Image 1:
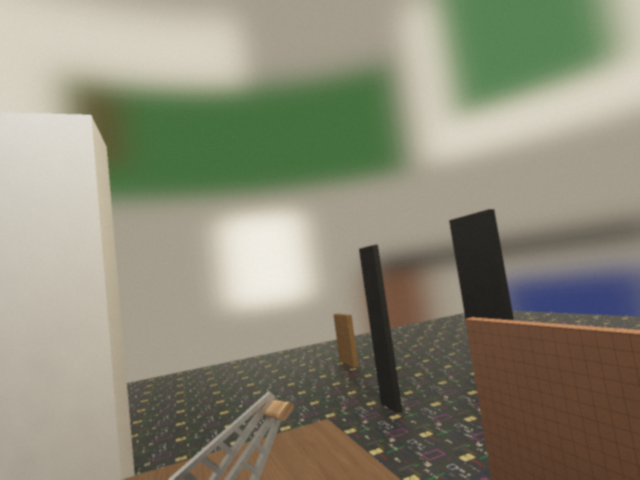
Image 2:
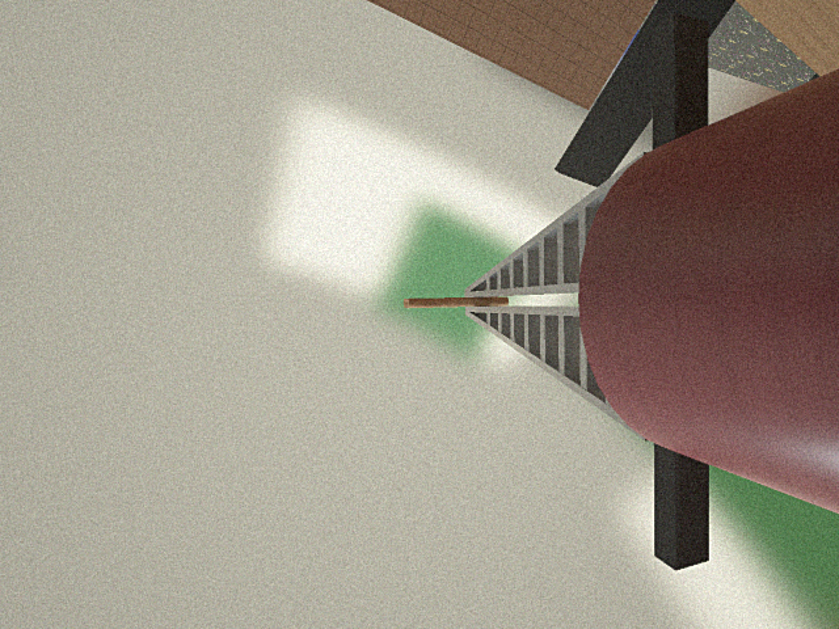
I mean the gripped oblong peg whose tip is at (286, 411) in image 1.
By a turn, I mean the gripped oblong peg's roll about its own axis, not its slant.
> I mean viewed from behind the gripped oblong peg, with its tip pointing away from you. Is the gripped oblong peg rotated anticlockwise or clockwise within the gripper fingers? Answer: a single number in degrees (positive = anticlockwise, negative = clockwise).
+3
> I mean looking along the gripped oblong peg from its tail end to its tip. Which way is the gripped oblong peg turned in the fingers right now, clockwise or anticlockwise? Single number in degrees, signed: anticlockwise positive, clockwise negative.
+3
